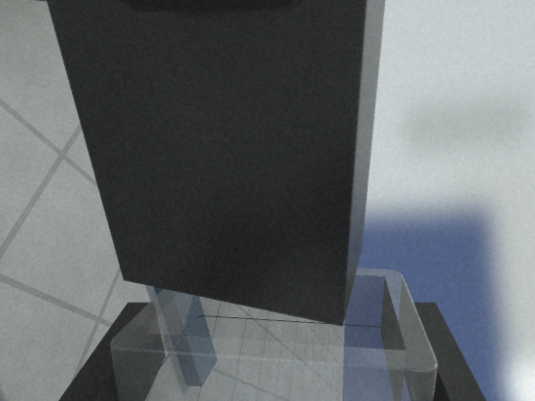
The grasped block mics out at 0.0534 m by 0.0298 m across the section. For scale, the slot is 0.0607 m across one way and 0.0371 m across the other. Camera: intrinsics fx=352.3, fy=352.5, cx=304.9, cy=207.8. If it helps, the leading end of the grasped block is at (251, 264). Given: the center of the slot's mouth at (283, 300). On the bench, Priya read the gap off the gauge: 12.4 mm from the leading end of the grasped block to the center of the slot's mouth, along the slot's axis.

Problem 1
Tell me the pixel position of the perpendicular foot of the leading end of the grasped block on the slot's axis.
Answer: (282, 258)

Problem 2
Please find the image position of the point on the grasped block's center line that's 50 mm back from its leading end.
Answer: (235, 54)

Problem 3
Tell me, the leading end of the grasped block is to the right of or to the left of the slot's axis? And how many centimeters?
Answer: left, 0.8 cm

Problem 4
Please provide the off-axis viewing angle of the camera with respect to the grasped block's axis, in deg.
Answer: 55°

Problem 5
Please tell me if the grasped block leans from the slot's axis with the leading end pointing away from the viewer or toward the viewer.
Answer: away

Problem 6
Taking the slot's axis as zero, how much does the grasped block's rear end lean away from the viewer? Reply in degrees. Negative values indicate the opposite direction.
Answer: -11

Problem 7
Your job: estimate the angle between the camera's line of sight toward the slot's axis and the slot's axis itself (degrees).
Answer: 60°

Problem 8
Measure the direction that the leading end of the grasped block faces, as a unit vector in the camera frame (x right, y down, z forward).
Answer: [-0.01, 0.90, 0.44]

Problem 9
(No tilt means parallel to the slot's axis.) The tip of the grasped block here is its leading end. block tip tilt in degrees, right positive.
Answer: 2

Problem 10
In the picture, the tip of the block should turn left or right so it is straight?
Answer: left

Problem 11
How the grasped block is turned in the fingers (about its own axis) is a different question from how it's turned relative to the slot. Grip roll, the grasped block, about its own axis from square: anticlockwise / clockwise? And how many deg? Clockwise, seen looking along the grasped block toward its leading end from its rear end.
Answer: clockwise, 10°

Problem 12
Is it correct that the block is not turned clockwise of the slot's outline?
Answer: No

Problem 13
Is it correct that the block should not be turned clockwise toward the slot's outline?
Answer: Yes

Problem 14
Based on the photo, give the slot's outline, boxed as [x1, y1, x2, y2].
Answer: [143, 267, 406, 350]

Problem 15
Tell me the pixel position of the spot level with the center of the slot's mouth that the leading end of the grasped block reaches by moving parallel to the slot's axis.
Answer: (252, 307)

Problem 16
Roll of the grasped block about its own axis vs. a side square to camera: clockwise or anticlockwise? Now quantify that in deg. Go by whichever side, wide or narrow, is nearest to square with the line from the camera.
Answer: clockwise, 26°

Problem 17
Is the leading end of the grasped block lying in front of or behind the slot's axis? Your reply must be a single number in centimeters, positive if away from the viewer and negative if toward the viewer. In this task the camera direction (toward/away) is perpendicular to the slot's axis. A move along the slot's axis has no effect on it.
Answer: -0.3

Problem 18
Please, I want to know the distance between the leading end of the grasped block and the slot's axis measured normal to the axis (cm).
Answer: 0.9 cm
